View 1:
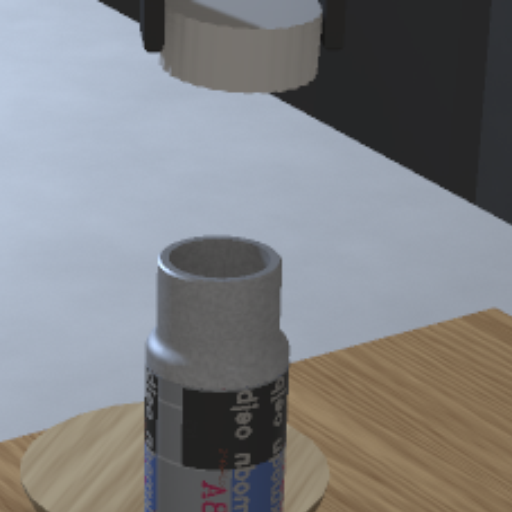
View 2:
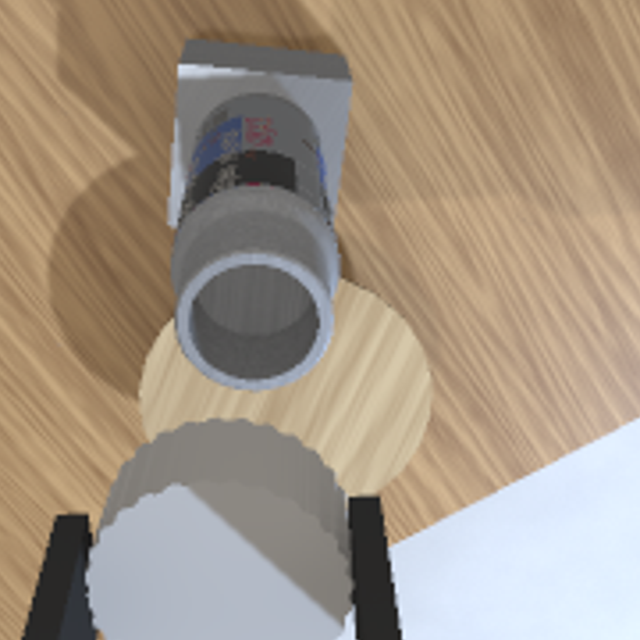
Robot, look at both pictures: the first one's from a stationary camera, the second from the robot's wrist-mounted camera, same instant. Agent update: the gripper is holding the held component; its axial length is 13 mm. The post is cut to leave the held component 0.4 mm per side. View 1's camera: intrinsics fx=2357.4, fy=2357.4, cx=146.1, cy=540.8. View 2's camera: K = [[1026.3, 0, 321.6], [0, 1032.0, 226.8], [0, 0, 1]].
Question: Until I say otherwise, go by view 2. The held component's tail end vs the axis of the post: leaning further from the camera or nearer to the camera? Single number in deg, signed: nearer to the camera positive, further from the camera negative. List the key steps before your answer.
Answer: Leading end at [228, 523]
10 mm back along its center line: [221, 576]
If it were straight, that would be at [225, 578]
The difference has a component of 1.3 px nearer to the camera
At about 6.64 px/mm, that's 1.3 / 6.64 = 0.2 mm
Its tail end leans asin(0.2 / 10) = 1° that way, so its leading end points further from the camera
Final answer: 1
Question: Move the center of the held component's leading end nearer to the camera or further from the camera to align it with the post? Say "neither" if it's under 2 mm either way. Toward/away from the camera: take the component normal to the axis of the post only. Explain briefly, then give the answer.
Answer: View 2: leading end at [228, 523], post at [254, 323]
View 1: leading end at [237, 66], post at [219, 258]
Let g be the gap along the axis, d the offset away from view 2's camera, and s the offset to the right in view 2
s ≈ -2.5 mm
In view 2 it looks 25.4 mm out along the axis: 0.48 g + 0.88 d + 0.01 s = 25.4
In view 1 it looks 37.8 mm out along the axis: 0.93 g + 0.38 d = 37.8
Solving: g = 37.1 mm, d = 8.6 mm
Final answer: Nearer
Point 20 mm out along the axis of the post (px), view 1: [222, 164]
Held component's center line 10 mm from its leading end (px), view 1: [241, 17]
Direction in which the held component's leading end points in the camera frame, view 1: [-0.06, 0.86, 0.51]
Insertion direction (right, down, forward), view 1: [-0.01, 0.87, 0.49]
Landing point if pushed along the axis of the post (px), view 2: [236, 371]
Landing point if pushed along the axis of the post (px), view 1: [232, 242]
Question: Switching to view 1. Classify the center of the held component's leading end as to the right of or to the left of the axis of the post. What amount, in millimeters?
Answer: Right, 2.5 mm
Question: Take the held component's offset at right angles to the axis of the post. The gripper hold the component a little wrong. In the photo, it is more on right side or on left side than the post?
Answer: Right side
